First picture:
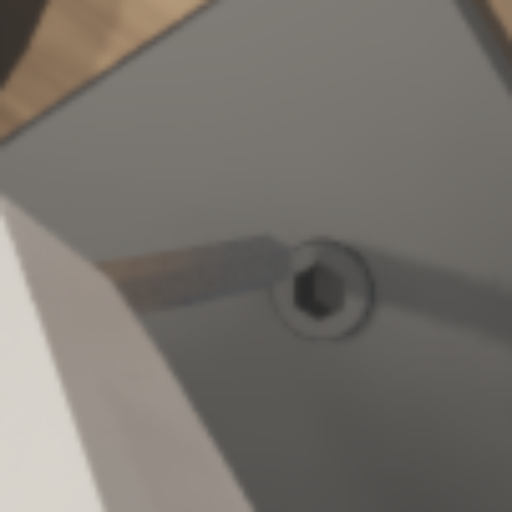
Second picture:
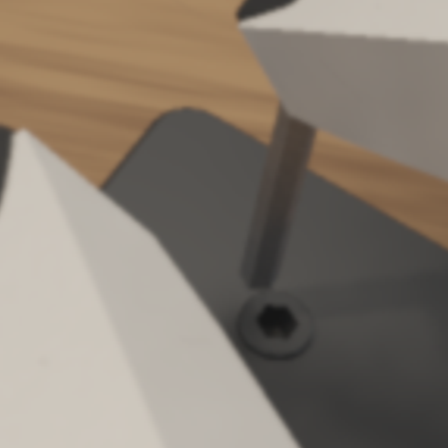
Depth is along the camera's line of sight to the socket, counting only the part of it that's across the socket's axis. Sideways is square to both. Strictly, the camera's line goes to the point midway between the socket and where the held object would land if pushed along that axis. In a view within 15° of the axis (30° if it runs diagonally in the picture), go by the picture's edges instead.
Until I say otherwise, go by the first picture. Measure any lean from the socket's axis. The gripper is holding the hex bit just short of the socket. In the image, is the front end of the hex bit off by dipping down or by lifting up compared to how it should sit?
down
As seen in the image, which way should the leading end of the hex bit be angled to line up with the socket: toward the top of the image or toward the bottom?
top
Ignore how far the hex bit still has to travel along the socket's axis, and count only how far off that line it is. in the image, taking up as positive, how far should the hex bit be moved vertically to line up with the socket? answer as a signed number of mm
-5 mm
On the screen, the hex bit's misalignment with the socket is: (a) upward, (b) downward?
(a) upward
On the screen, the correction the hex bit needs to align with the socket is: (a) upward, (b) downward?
(b) downward
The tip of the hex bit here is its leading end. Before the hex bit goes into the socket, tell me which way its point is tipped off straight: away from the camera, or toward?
Toward
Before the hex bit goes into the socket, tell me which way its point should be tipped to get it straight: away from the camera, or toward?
Away
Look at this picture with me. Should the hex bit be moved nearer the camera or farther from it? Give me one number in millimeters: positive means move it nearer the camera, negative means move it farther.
+1 mm
